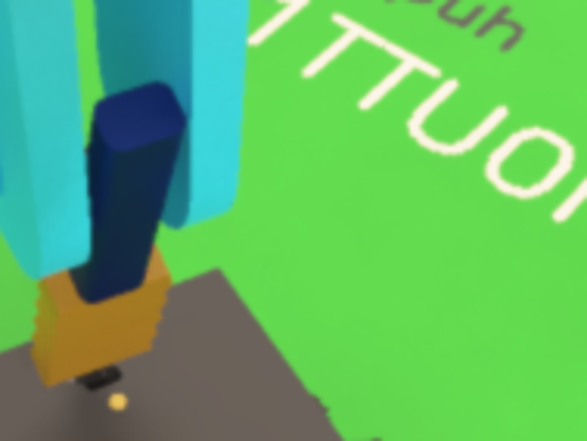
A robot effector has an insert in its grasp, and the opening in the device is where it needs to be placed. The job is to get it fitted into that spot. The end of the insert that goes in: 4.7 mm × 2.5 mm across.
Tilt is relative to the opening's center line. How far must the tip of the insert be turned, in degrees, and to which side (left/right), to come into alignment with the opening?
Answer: 5 degrees, right

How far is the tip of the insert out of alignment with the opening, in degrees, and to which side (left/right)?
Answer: 5 degrees, left

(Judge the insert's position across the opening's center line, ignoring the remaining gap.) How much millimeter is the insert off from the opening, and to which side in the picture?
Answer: 2.0 mm to the left

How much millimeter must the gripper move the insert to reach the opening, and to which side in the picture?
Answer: 2.0 mm to the right

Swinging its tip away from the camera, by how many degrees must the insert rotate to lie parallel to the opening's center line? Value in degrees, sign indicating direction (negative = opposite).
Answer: -16

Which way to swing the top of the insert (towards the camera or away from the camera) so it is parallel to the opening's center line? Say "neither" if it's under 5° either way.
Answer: away

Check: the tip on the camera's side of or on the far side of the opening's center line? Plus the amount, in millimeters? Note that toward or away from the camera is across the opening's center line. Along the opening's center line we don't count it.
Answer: camera's side, 0.6 mm
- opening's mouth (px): (102, 377)
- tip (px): (85, 377)
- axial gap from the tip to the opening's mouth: 0.9 mm
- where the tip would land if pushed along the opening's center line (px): (85, 382)
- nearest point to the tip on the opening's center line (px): (102, 373)
